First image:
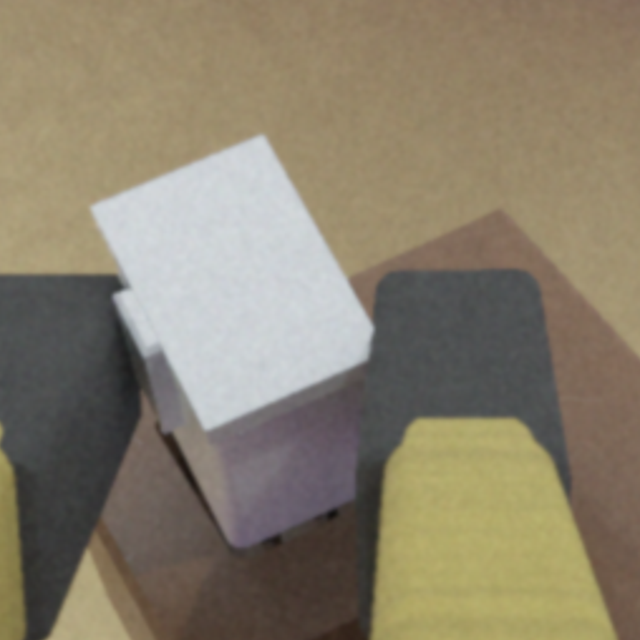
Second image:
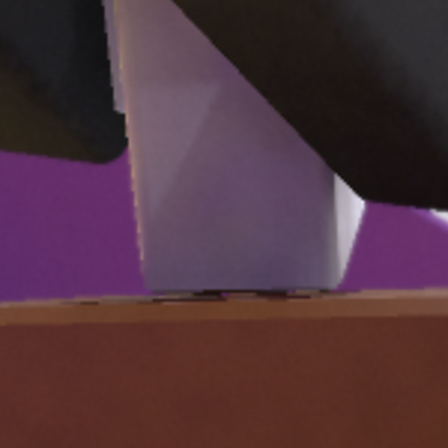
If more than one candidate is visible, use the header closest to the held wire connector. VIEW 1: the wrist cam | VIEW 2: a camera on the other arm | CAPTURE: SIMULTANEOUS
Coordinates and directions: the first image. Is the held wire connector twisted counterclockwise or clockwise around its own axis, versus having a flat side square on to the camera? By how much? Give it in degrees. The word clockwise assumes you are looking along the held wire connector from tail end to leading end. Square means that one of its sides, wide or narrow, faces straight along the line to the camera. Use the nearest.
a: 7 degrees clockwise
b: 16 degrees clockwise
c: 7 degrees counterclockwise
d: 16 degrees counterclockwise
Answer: d
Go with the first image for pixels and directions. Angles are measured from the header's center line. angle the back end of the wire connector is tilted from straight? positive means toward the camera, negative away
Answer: +19°
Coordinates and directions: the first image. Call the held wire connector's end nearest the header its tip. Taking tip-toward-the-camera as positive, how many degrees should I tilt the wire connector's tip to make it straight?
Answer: 19 degrees
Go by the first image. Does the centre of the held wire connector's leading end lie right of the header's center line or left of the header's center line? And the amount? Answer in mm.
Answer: 0 mm
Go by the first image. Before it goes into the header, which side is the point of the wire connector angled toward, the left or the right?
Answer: It's angled toward the left.
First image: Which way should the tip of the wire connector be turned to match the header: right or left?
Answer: Right
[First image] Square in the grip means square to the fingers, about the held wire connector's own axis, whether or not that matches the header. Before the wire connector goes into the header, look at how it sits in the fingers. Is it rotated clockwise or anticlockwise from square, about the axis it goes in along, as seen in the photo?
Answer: It's rotated anticlockwise from square.
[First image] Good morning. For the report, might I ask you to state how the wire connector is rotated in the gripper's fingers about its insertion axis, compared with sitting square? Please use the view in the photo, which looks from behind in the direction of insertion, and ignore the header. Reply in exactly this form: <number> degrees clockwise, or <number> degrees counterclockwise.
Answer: 27 degrees counterclockwise
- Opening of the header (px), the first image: (268, 453)
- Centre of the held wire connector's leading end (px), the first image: (260, 426)
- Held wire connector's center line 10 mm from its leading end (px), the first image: (248, 352)
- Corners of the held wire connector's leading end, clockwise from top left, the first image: (140, 367), (285, 304), (385, 486), (234, 554)
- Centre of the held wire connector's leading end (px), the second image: (259, 248)
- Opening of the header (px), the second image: (260, 294)
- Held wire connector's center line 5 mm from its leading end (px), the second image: (251, 163)
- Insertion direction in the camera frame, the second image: [0.02, 0.99, 0.13]
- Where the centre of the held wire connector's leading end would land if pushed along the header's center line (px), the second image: (260, 294)
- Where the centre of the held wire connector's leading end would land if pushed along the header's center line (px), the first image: (269, 453)
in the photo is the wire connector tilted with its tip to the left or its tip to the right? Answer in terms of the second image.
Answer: right
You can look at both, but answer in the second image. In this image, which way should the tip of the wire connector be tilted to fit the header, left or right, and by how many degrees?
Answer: Left, 3 degrees
